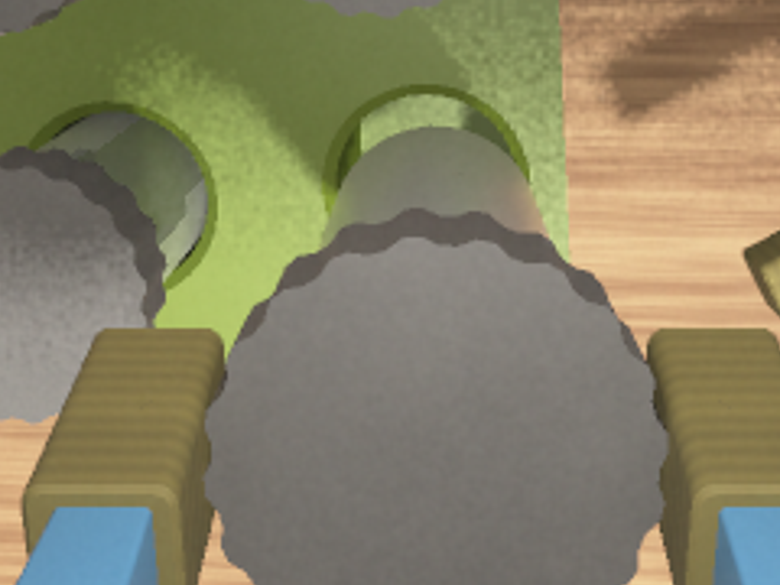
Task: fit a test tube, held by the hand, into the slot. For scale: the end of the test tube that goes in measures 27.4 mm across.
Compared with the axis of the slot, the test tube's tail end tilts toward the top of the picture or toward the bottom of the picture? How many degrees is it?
4 deg up
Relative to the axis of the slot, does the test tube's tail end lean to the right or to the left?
Right
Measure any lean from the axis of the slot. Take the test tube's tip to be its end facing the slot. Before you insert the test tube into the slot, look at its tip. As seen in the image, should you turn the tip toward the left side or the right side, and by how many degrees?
The right side, 3 degrees
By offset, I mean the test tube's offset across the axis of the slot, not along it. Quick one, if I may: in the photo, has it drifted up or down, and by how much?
Up, 2.9 mm
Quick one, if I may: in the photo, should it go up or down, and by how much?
Down, 2.9 mm
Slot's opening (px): (425, 187)
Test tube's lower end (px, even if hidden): (435, 227)
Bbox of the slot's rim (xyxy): [335, 97, 517, 274]
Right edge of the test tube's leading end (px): (528, 227)
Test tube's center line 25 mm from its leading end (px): (435, 269)
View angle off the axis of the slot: 14 deg
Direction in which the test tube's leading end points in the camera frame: [0.00, -0.18, 0.98]
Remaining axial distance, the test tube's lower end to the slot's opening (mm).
Can't tell exactly when looking along the axis: roughly 18 to 42 mm. A side view would settle it.
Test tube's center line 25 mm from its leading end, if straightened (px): (424, 282)
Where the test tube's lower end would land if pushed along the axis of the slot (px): (447, 169)
